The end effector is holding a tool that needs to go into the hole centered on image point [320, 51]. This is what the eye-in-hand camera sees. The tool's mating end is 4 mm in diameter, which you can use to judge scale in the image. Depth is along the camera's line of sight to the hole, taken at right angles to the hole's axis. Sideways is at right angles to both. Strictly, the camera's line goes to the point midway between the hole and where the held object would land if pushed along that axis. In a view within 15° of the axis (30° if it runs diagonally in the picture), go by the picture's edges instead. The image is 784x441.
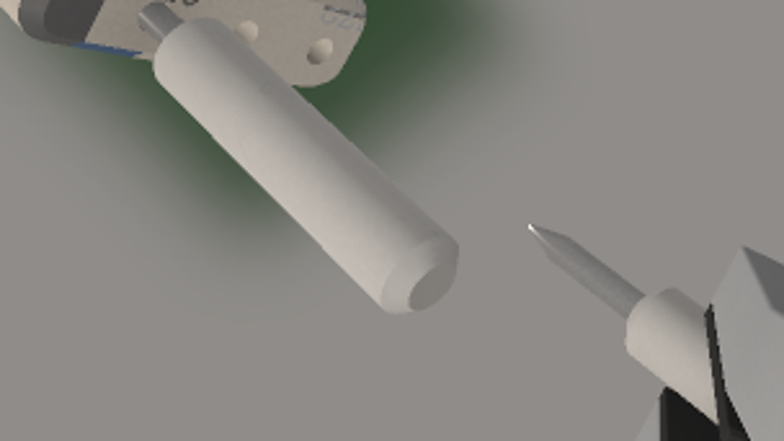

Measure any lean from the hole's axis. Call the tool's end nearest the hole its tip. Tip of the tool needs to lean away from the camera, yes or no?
No
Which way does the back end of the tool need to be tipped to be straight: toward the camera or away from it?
The back end needs to be tipped away from the camera.
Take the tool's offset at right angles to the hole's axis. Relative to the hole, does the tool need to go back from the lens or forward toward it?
Forward toward the lens, 9.1 mm.
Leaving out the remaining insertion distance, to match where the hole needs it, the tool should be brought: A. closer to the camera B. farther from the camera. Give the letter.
A
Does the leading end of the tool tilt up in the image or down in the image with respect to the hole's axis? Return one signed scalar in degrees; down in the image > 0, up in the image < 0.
3.5
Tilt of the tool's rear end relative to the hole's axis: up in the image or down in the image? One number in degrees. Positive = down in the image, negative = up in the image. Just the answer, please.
-3.5
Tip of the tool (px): [530, 226]
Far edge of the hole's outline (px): [327, 58]
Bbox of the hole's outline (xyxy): [307, 38, 332, 64]
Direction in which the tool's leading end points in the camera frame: [-0.71, -0.50, 0.50]
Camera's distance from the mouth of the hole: 18.0 cm
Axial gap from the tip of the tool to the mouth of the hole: 39.3 mm
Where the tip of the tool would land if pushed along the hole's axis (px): [356, 70]
